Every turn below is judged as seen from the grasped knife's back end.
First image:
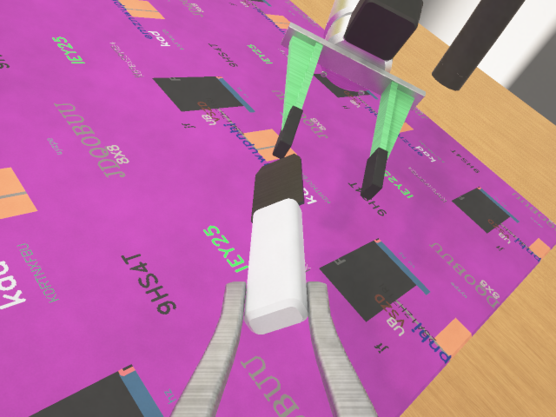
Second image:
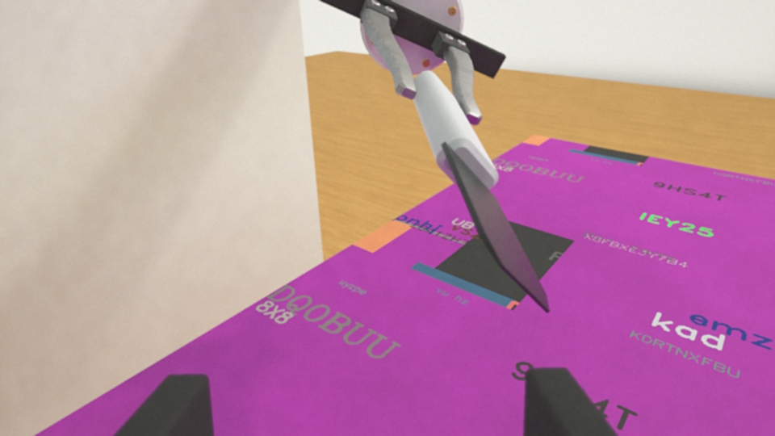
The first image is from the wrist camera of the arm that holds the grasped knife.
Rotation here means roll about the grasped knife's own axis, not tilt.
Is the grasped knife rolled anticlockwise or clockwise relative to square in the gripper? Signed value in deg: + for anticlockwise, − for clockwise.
24.6
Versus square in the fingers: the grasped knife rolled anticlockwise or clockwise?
anticlockwise
